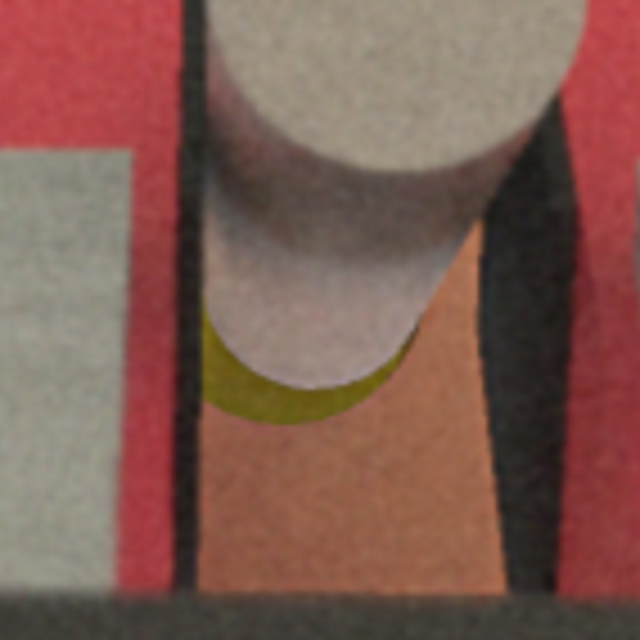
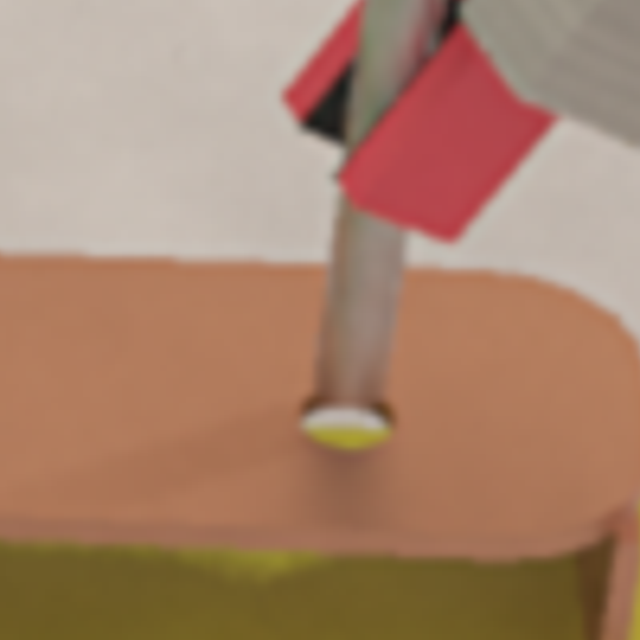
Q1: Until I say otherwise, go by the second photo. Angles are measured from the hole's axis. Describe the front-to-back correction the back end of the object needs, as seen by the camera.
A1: Leaning away from the camera
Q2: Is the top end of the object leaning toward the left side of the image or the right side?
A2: Right side
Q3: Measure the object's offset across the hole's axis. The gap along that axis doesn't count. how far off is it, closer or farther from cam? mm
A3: farther, 1 mm
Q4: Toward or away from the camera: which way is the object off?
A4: Away from the camera
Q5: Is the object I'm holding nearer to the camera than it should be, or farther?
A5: It's farther than it should be.
